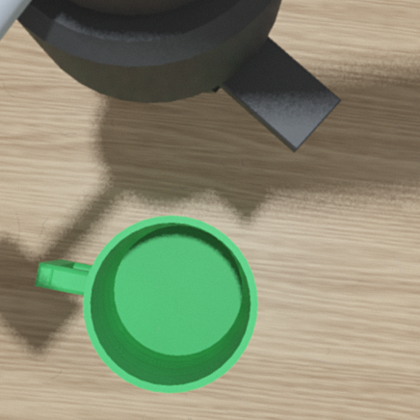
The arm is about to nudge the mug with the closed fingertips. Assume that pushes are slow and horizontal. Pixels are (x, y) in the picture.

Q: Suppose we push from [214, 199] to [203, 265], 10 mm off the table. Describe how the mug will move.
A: It slides, and turns clockwise by about 25° (seen from above).

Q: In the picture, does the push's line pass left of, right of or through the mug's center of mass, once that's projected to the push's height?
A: Right of it

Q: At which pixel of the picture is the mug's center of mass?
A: [165, 292]

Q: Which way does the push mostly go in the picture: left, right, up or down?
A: down
